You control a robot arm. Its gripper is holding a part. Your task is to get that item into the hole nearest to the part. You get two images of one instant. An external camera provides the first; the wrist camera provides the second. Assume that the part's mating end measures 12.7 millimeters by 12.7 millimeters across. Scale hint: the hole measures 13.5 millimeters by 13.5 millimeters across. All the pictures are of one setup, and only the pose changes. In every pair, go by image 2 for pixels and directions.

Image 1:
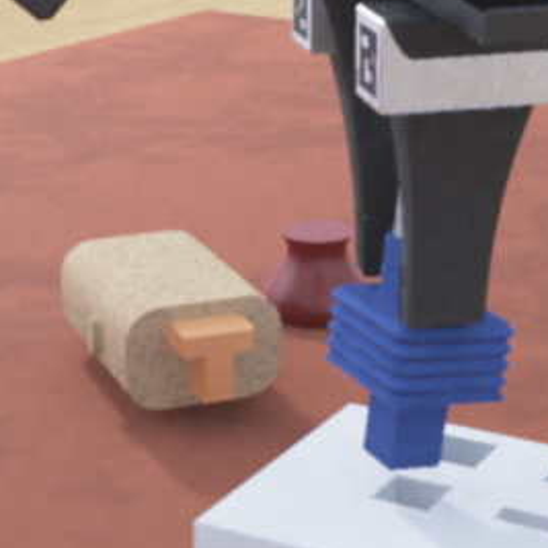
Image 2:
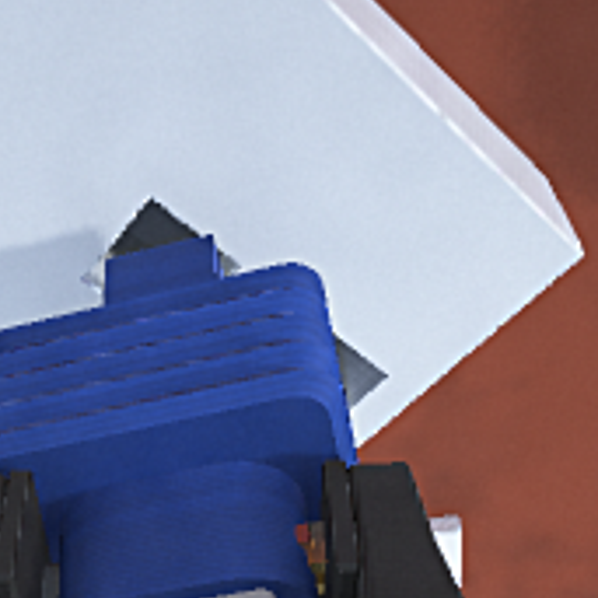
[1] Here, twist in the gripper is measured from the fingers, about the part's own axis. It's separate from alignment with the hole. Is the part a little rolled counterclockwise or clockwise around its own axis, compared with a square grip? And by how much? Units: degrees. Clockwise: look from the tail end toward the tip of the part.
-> 12° counterclockwise

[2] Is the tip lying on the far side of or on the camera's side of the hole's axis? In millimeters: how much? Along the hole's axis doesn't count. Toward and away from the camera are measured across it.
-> 2 mm to the camera's side

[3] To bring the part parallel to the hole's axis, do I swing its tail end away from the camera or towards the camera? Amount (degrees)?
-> 6° towards

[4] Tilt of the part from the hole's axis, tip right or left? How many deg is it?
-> 2° left

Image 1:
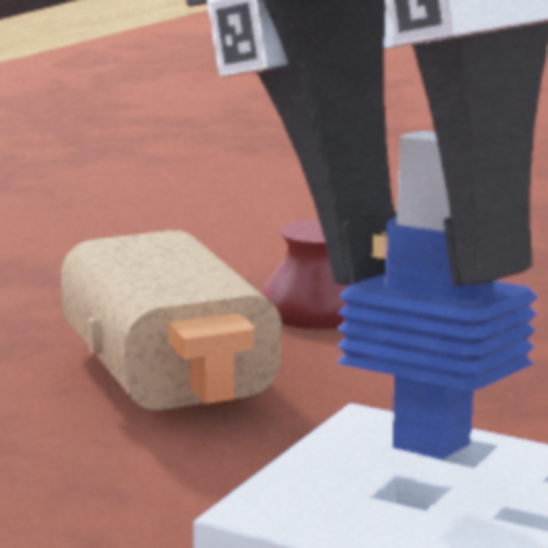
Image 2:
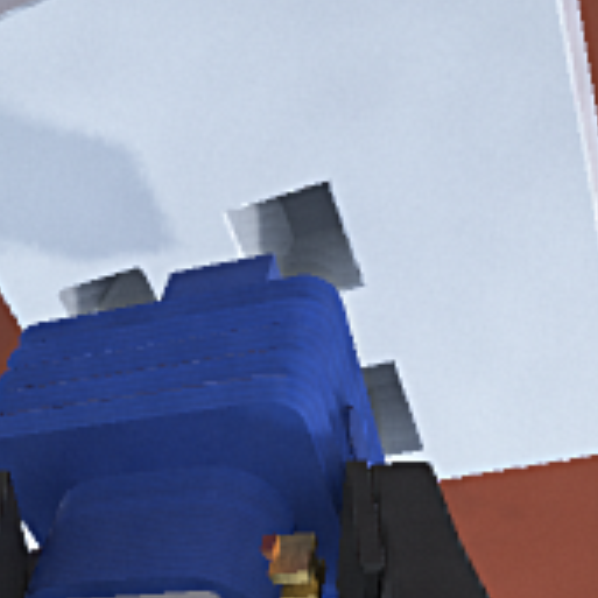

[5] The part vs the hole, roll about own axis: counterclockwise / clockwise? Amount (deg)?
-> 6° clockwise

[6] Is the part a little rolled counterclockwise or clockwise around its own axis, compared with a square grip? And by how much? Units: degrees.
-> 17° counterclockwise

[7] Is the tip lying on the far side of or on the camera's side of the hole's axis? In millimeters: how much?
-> 3 mm to the far side

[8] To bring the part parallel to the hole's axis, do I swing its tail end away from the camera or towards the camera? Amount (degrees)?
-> 3° towards

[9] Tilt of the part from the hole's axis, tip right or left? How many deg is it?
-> 5° left

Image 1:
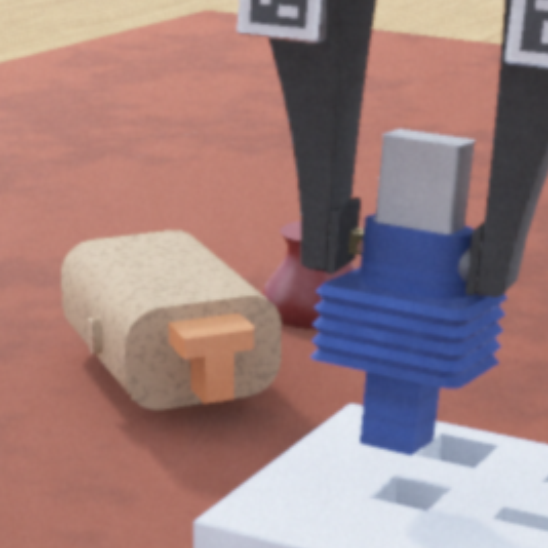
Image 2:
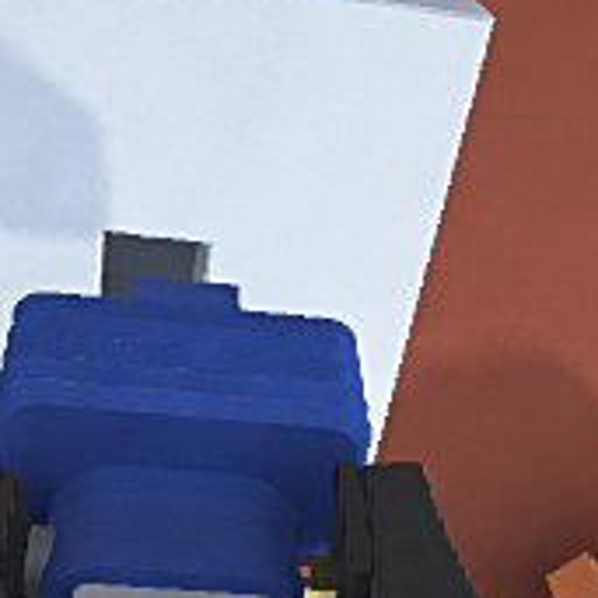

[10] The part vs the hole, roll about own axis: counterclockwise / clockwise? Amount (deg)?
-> 2° counterclockwise

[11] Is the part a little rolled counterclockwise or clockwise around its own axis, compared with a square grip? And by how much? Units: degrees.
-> 8° clockwise

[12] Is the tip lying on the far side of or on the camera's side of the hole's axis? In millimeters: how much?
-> 1 mm to the camera's side

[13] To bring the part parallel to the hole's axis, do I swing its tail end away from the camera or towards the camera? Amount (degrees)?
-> 6° towards

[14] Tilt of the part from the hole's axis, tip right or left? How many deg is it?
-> 2° right

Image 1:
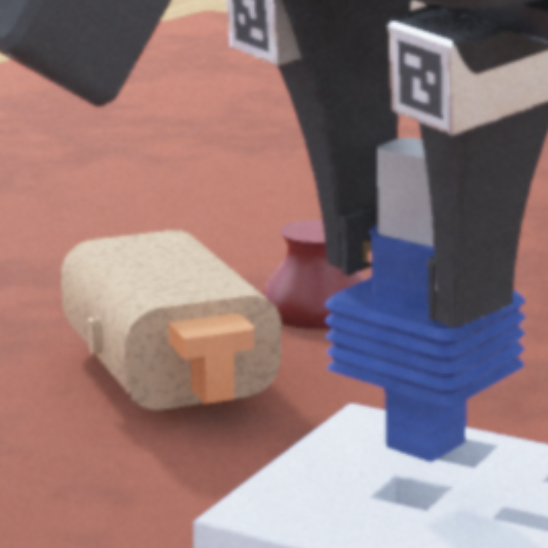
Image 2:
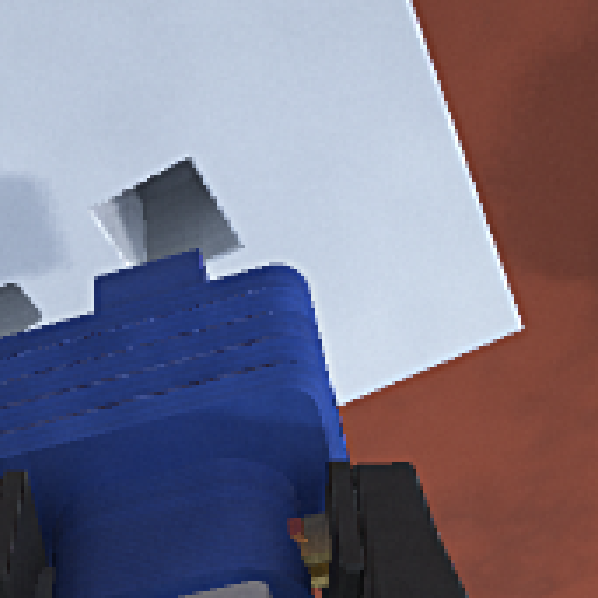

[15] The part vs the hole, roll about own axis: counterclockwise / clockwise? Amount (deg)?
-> 13° clockwise

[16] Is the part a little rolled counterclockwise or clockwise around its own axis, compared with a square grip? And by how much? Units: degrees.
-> 13° counterclockwise

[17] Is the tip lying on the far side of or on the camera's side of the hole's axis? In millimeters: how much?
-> 3 mm to the far side

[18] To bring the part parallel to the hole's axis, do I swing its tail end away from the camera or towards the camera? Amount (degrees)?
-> 3° away

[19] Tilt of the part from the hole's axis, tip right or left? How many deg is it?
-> 0°
